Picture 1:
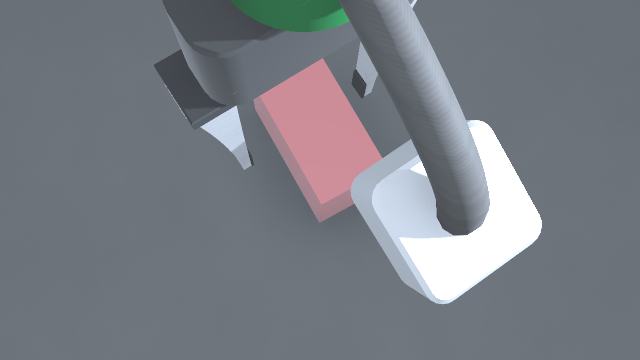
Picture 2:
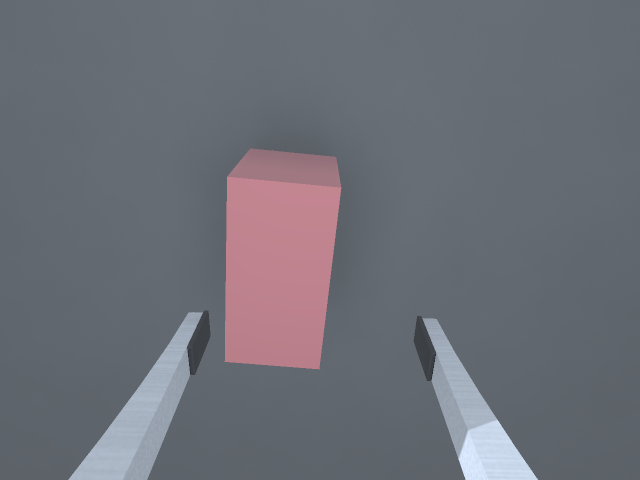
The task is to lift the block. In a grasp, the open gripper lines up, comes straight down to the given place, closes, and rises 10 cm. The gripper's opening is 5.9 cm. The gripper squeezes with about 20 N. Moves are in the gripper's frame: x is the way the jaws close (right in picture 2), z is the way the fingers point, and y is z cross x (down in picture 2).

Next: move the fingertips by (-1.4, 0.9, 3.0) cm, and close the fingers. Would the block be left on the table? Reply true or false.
true

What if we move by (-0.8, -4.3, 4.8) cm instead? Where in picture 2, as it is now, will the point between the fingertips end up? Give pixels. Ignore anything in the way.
(294, 144)

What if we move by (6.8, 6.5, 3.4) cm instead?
(471, 413)

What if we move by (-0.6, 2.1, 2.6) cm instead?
(296, 334)

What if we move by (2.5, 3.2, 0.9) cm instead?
(385, 391)
